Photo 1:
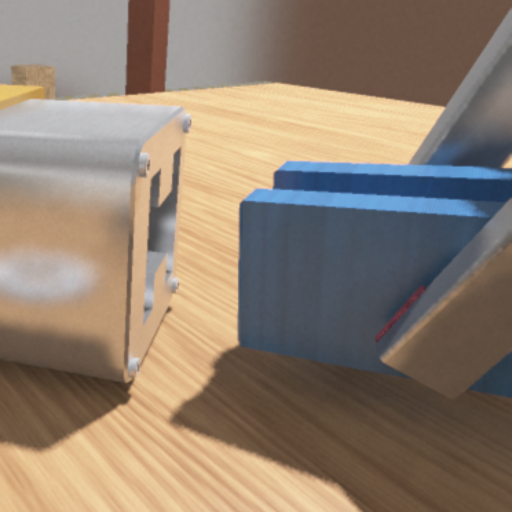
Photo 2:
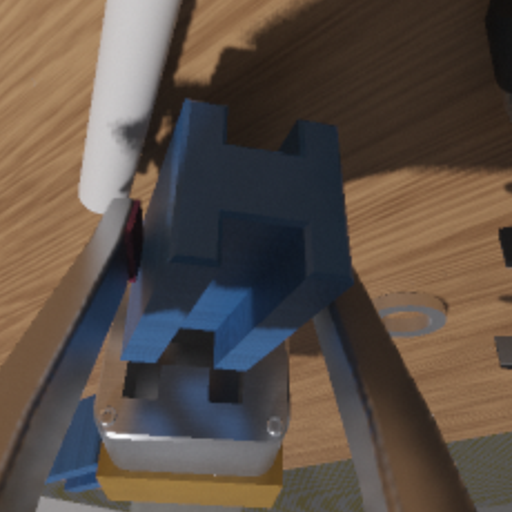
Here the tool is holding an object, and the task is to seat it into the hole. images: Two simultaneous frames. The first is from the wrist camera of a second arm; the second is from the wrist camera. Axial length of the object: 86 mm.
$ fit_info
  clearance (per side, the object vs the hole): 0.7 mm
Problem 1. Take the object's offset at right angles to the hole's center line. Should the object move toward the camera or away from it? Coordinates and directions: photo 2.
toward
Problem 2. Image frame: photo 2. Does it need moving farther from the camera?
No.
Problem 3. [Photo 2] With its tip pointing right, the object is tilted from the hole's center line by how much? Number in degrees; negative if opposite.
-11.8
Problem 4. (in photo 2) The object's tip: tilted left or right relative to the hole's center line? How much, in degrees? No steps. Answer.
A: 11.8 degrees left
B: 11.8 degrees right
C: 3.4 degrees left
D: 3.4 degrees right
A
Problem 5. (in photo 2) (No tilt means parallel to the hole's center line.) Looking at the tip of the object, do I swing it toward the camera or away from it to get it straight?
Toward
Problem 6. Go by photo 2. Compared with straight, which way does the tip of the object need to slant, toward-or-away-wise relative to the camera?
Toward the camera
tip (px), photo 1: [260, 249]
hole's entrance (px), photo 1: [163, 231]
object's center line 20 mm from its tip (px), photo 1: [337, 257]
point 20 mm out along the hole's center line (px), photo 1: [234, 239]
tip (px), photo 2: [188, 299]
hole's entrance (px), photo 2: [188, 336]
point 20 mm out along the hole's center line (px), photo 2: [188, 314]
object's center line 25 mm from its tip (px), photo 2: [205, 274]
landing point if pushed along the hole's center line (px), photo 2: [189, 331]
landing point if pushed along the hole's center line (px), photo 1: [162, 238]
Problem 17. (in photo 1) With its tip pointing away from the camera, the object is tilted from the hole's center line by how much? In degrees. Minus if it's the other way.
13.4
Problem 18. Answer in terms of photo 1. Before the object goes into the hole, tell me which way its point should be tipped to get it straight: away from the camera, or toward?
Toward
